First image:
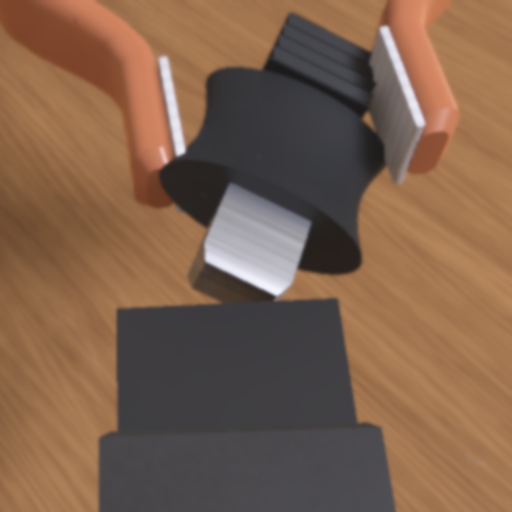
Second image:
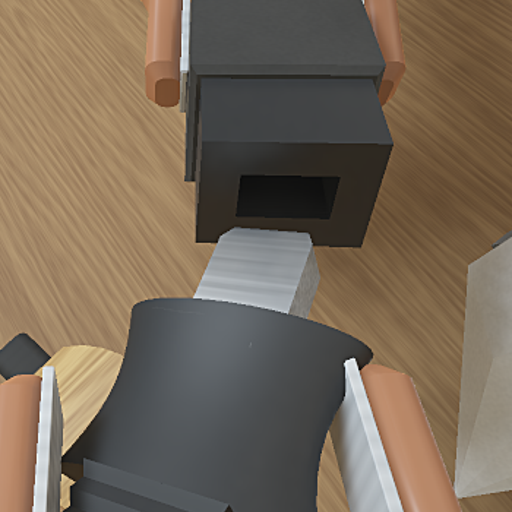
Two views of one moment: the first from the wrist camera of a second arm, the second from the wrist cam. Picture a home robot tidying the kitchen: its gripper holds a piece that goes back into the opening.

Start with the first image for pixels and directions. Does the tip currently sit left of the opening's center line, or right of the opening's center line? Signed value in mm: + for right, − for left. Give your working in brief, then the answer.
Tip at (233, 291), opening at (221, 347)
Gap along the axis ≈ 7.5 mm
Pushed straight in, it lands at (238, 349)
Its miss has a component of 16.9 px right
Scale that way ≈ 9.47 px/mm
Offset = 16.9 / 9.47 = 1.8 mm
=> 1.8

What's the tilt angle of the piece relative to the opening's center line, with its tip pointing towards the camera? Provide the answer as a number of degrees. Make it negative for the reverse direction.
11

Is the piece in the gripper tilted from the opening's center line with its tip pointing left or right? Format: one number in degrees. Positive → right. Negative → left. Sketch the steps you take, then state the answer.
Tip at (233, 291)
30 mm back along its center line: (292, 133)
If it were straight, that would be at (216, 98)
The difference has a component of 75.3 px right
At about 7.87 px/mm, that's 75.3 / 7.87 = 9.6 mm
Its back end leans asin(9.6 / 30) = 19° that way, so its tip points left
=> -19

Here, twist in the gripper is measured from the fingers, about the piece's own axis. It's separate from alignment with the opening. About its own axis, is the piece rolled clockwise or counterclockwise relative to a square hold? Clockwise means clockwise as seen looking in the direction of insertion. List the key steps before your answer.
Across its tip, its midline runs from (198, 275) to (267, 308)
Square in the fingers, that would run from (196, 284) to (271, 299)
So it's rolled about 21° counterclockwise
=> counterclockwise

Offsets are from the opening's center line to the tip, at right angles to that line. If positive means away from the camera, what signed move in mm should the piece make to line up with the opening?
-0.8 mm

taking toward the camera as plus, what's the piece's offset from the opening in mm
-0.8 mm

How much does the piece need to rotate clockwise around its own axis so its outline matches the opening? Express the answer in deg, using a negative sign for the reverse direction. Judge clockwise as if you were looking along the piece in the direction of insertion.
18
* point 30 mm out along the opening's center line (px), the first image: (205, 138)
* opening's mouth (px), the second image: (286, 197)
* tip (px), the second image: (274, 243)
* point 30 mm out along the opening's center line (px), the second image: (316, 412)
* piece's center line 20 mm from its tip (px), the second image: (217, 392)
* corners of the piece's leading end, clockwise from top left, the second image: (234, 227), (308, 233), (315, 260), (244, 253)
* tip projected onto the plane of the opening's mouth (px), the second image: (269, 200)
